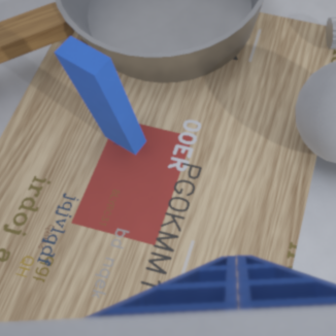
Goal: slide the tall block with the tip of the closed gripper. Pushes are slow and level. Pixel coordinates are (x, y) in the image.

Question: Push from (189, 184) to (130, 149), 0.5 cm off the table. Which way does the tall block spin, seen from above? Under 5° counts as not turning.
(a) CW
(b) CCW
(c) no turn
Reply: a
